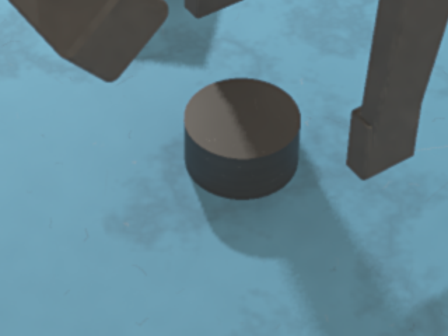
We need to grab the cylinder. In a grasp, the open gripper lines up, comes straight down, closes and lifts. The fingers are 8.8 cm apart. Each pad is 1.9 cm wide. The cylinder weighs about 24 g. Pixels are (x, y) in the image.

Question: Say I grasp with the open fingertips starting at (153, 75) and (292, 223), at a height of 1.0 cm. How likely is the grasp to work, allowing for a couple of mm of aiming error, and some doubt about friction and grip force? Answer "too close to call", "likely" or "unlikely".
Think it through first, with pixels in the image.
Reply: Way in: clear.
The fingers overlap it by 1.1 cm from their tips.
Width at the pads: 4.0 cm
Once gripped, the pads press on it head-on.
Weight: about 24 g
Center of mass: (241, 137), 0.9 cm horizontally from the middle of where it's gripped
The pads can hold that.
Answer: likely
